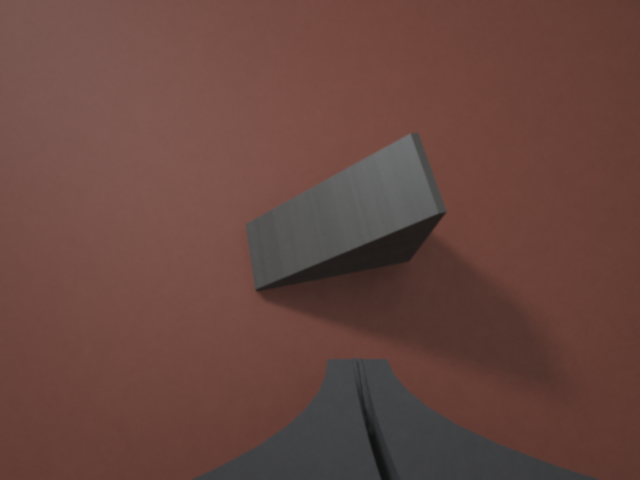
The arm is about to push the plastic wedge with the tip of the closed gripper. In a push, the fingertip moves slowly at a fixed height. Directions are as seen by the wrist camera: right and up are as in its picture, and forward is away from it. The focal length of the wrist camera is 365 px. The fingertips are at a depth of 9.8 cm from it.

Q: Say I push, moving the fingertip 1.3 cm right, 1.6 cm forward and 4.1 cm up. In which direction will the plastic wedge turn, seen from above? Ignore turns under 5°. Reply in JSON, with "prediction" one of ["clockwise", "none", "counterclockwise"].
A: {"prediction": "counterclockwise"}

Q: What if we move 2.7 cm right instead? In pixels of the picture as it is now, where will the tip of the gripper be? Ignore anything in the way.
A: [458, 372]

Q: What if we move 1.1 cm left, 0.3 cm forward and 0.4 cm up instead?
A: [316, 354]

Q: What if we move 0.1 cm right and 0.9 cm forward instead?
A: [358, 360]
